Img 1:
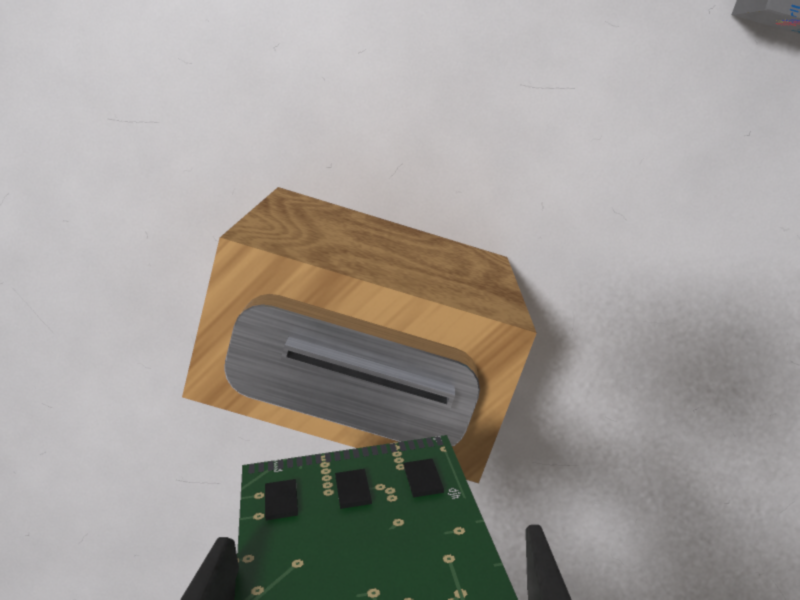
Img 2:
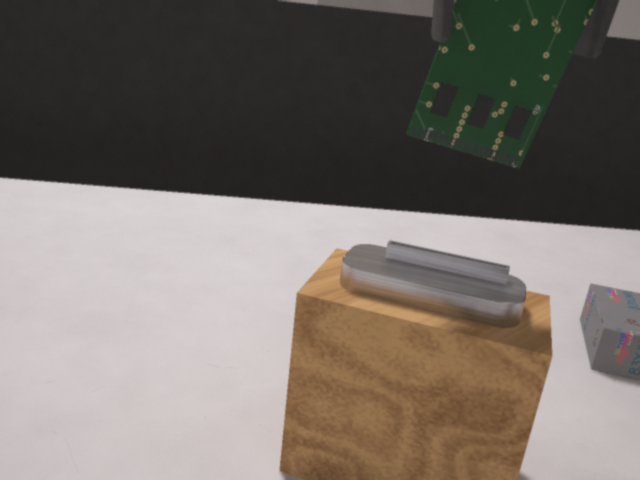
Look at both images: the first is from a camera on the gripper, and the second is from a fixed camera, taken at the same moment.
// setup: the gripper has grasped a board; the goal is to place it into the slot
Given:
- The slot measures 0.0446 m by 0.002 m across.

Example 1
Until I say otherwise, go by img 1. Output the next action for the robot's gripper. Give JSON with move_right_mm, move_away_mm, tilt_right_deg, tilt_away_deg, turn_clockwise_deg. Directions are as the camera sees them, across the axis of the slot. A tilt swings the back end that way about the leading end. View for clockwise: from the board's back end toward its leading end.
{"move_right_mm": 1.5, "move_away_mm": -0.1, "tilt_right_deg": -12, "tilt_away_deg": 0, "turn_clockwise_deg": 21}
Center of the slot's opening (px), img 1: [368, 377]
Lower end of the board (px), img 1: [346, 452]
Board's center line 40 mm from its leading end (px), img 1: [369, 578]
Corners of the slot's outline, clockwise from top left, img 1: [288, 350], [449, 397], [447, 404], [286, 357]
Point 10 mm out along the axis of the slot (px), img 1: [365, 393]
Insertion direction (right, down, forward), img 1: [0.04, -0.30, 0.95]
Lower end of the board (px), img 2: [463, 151]
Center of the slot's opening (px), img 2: [447, 254]
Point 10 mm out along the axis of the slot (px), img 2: [452, 230]
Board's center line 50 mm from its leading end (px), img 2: [522, 10]
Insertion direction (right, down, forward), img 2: [-0.10, 0.92, 0.37]
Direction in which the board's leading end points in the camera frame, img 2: [-0.29, 0.87, 0.40]
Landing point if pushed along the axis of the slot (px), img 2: [443, 253]
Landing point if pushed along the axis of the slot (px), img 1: [362, 376]
